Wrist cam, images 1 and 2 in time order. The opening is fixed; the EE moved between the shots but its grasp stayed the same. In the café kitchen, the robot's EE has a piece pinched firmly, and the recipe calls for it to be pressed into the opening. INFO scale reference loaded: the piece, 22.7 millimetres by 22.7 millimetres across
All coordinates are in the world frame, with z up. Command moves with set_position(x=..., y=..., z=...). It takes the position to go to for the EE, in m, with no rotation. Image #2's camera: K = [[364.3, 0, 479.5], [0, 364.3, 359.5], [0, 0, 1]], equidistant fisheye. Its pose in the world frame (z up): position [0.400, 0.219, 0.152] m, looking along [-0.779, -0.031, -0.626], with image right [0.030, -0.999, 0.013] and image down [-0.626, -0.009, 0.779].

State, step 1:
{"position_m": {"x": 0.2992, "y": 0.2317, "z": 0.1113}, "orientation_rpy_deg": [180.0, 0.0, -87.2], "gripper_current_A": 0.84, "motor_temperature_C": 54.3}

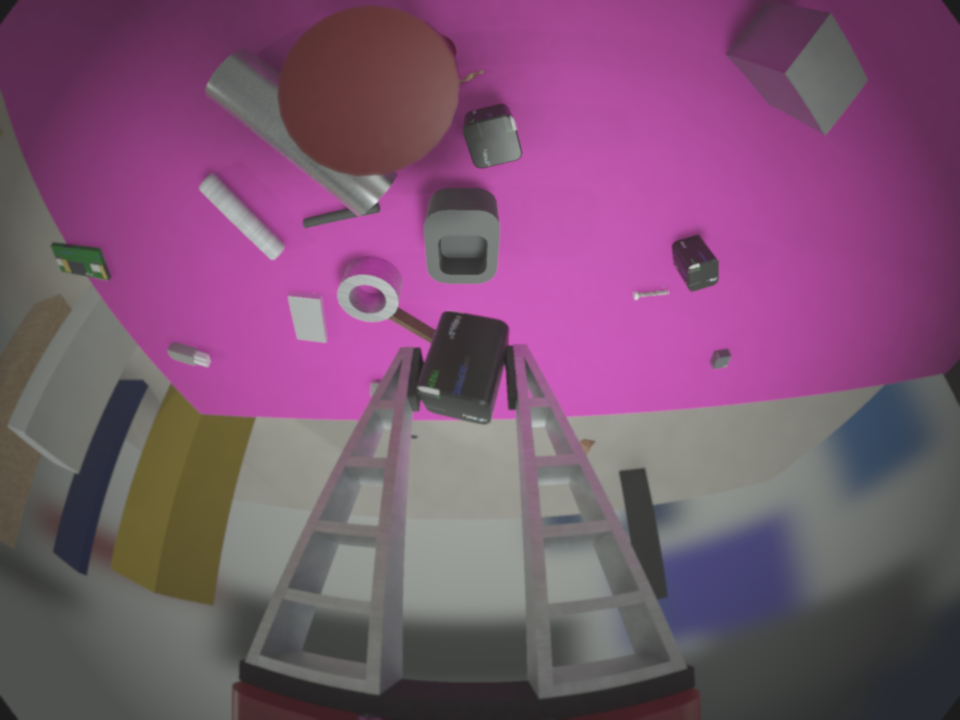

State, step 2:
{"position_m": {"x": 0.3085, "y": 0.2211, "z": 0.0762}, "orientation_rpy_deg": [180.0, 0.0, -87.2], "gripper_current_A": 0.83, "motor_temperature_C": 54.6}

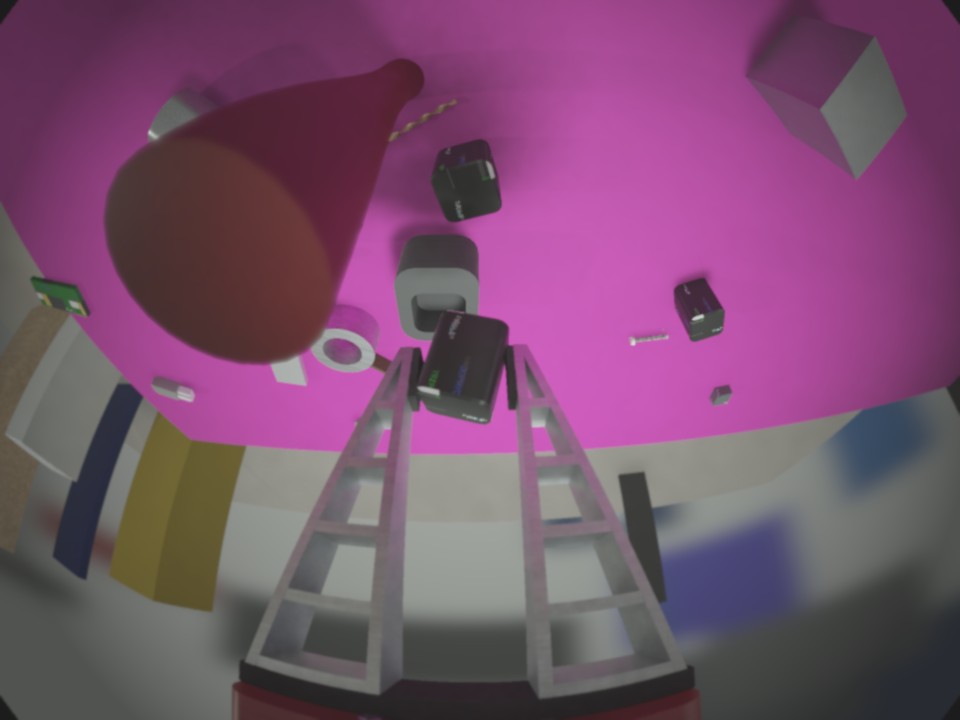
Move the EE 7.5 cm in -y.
set_position(x=0.3085, y=0.1461, z=0.0762)
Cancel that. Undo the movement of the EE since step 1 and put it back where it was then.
set_position(x=0.2992, y=0.2317, z=0.1113)
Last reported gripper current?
0.83 A
